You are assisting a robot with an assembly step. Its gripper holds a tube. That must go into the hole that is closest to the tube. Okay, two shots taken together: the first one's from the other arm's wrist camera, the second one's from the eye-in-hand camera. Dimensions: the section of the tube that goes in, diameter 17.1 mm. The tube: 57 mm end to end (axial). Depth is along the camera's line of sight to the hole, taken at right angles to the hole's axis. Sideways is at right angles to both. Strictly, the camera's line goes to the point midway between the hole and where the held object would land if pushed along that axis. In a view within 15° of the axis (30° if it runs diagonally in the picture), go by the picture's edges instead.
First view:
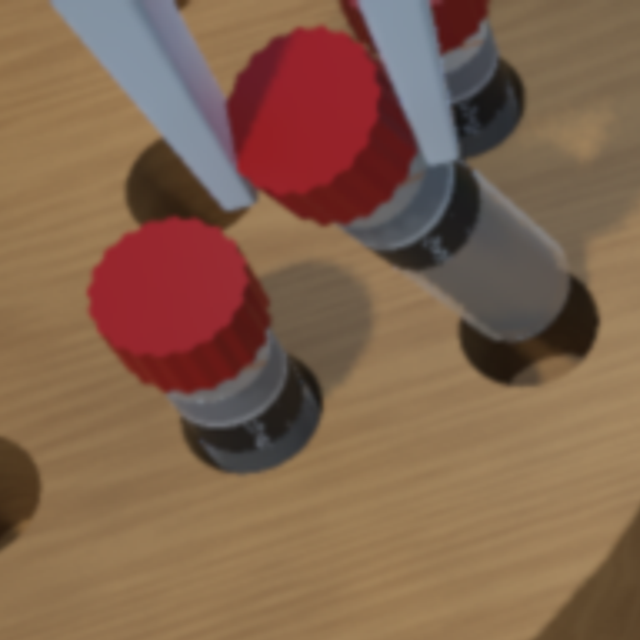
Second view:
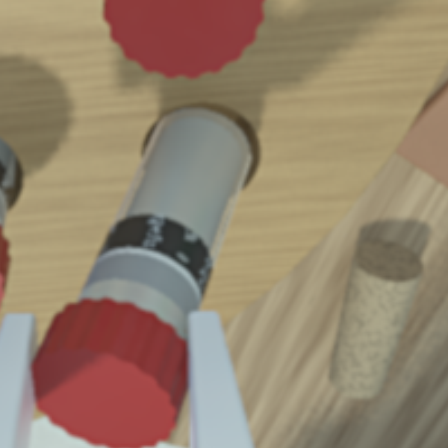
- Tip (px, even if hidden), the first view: [518, 287]
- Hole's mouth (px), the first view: [528, 325]
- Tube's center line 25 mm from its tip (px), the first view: [433, 217]
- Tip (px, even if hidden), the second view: [202, 145]
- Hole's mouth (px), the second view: [201, 155]
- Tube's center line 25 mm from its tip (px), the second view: [163, 244]
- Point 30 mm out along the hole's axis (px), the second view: [207, 257]
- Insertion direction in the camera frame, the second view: [0.00, -0.58, 0.81]
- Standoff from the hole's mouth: 4 mm
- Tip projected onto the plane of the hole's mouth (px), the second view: [202, 134]
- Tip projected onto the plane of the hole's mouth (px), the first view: [524, 301]

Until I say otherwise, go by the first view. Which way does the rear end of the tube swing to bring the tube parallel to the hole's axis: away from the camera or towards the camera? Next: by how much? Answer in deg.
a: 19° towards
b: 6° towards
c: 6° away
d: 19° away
c

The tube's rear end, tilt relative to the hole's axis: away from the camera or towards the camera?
Towards

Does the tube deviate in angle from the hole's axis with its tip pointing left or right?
Right

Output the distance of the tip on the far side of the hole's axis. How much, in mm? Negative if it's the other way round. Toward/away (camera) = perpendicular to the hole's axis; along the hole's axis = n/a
4

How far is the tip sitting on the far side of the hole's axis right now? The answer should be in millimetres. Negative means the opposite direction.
4

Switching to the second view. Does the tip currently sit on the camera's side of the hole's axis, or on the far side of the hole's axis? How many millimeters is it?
4 mm to the camera's side
